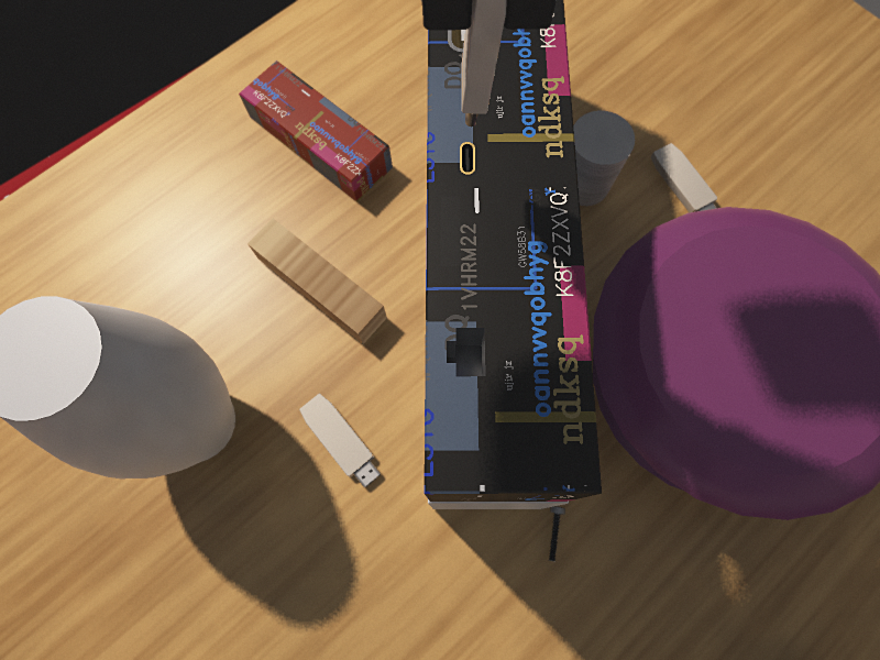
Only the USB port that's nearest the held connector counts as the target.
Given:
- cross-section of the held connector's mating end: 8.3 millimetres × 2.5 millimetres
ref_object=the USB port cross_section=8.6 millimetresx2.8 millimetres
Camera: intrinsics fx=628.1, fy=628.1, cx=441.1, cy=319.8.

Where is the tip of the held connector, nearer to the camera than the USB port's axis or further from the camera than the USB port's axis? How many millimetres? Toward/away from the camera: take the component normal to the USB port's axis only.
Nearer, 3.9 mm
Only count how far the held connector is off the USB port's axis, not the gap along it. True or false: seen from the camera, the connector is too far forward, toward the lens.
True
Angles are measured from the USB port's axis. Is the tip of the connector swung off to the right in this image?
No.
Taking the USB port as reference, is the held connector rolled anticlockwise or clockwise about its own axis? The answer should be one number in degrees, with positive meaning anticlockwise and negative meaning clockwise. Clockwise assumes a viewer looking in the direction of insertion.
0
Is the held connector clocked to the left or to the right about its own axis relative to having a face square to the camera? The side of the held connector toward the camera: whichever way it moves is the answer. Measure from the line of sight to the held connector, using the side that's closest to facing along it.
Right
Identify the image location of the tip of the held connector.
(470, 111)
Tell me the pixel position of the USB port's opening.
(467, 158)
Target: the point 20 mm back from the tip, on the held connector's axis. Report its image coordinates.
(480, 46)
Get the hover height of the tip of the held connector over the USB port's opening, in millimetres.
24.6 mm
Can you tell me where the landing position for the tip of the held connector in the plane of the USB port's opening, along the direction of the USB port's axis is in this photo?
(467, 171)
